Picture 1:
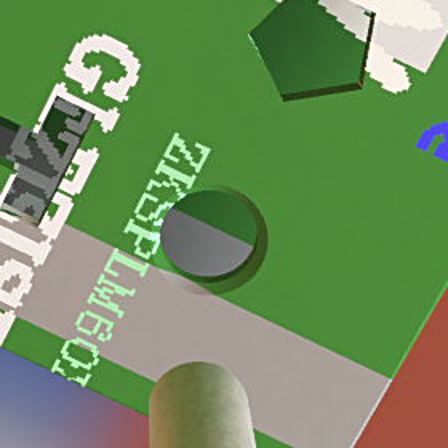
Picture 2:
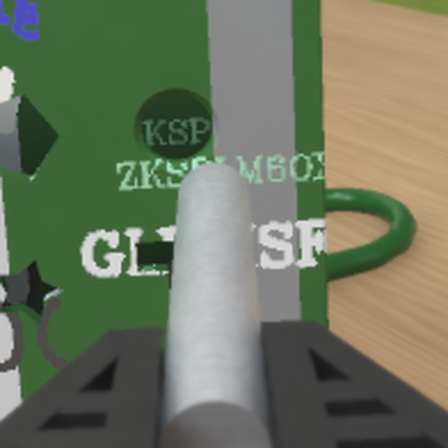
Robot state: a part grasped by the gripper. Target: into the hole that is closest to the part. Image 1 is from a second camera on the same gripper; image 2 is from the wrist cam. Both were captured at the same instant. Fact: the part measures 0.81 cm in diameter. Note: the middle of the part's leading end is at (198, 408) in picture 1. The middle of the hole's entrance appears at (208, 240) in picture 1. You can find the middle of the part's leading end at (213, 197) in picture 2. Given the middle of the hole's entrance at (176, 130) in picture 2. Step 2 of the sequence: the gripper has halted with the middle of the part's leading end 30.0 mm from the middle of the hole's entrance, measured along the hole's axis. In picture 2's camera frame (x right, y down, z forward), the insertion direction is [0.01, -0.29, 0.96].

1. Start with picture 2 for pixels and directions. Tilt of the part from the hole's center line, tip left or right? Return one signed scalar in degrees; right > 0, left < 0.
1
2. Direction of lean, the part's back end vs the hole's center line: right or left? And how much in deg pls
Left, 1°
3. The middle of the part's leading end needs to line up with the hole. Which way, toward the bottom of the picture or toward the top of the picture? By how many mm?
Down, 0.3 mm
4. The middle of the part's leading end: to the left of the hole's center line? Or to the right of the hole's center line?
Right
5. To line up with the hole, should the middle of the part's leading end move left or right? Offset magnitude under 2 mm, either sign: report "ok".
Left
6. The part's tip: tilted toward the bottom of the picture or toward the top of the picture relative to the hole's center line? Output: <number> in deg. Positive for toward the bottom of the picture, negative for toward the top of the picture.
0
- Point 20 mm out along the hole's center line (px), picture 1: (217, 317)
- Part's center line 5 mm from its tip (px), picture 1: (201, 434)
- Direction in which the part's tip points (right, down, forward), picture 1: [0.05, -0.23, 0.97]
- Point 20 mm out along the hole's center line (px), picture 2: (175, 173)
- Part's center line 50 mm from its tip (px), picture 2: (214, 385)
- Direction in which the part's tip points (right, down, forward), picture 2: [0.03, -0.28, 0.96]
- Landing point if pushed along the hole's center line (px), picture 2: (209, 128)
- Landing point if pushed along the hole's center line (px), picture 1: (188, 277)
